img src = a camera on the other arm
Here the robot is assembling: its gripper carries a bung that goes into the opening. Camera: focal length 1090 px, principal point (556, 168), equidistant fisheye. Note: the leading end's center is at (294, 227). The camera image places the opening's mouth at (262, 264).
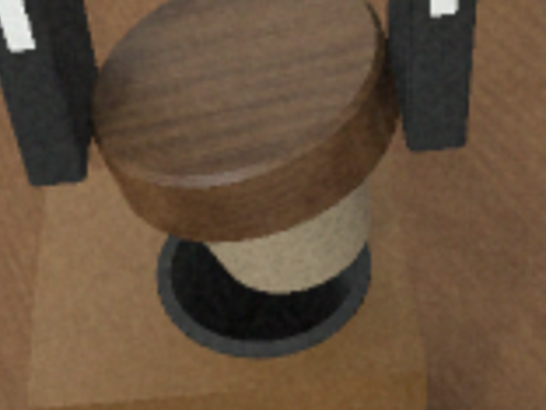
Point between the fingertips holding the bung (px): (243, 109)
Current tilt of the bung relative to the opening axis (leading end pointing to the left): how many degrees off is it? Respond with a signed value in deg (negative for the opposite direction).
-11
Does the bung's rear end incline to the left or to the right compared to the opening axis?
Left
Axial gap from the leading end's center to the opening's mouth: 8.1 mm
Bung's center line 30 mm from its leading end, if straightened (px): (281, 82)
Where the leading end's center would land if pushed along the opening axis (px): (297, 260)
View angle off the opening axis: 40 degrees
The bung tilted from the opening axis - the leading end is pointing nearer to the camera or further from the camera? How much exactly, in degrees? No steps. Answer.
0 degrees
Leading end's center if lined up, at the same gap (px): (258, 232)
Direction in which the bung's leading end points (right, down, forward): [0.08, 0.67, 0.74]
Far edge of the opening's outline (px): (256, 196)
